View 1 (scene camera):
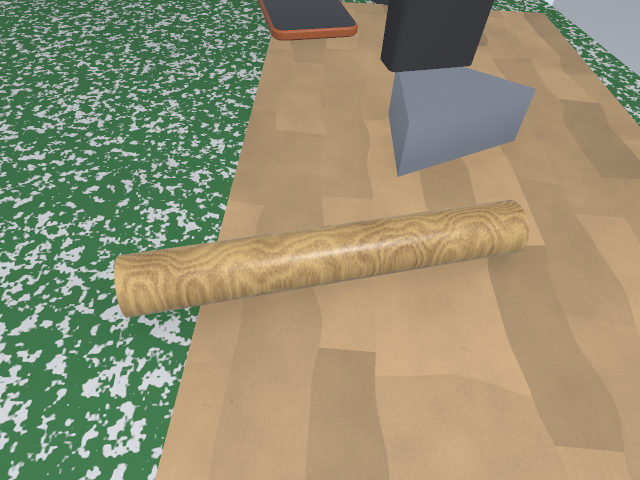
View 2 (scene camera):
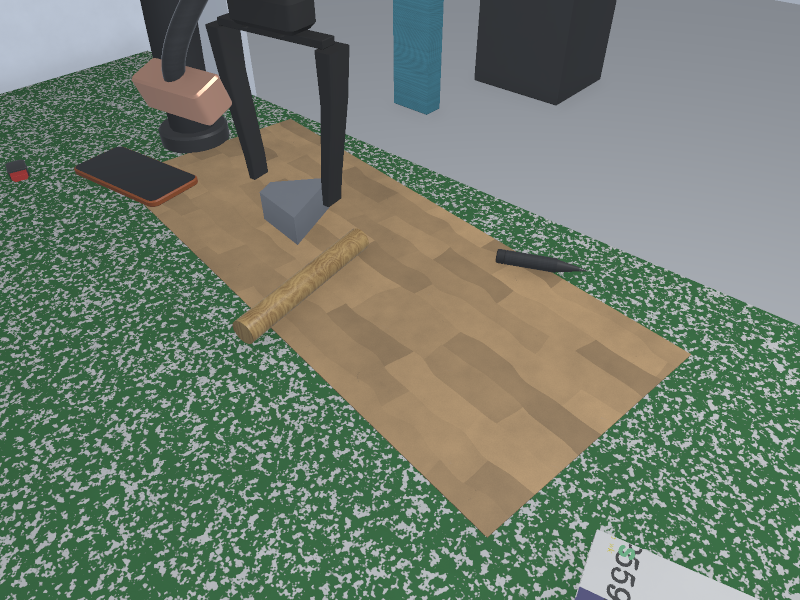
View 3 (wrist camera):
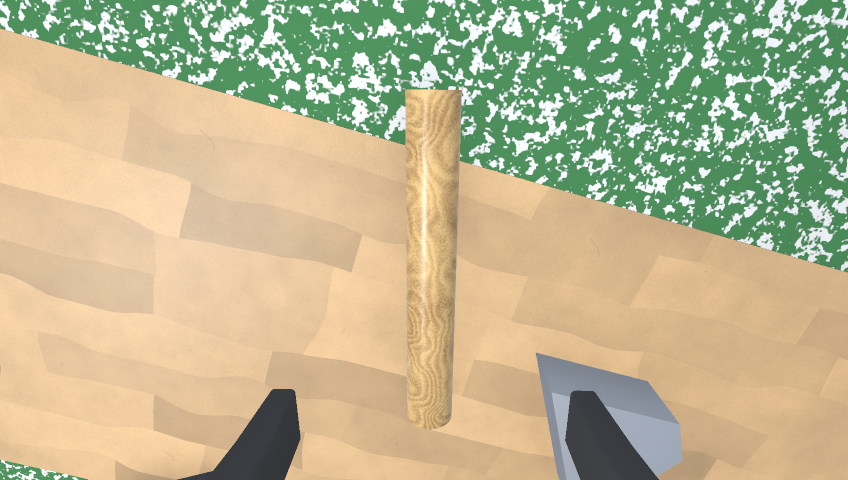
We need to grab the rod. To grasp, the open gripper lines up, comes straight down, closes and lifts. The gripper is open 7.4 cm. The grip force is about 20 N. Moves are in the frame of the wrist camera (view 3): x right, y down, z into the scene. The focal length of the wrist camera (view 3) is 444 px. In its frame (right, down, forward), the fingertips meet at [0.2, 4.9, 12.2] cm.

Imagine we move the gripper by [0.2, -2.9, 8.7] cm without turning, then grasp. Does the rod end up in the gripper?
No.
